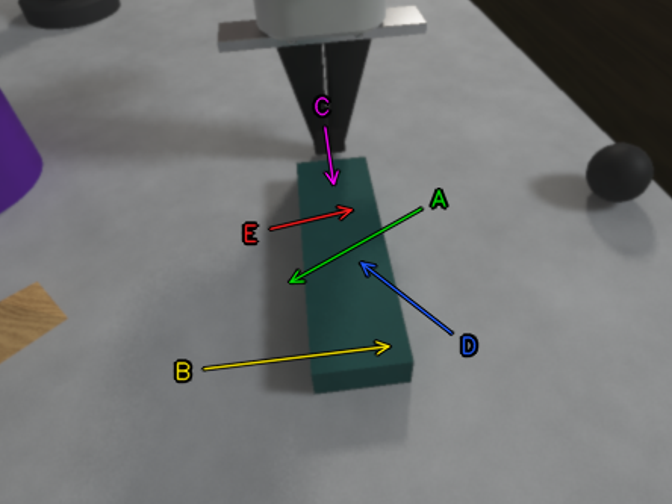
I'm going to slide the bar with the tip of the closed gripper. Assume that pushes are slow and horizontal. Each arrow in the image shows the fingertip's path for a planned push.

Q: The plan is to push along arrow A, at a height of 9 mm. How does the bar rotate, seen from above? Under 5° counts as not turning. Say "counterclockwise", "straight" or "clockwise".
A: counterclockwise
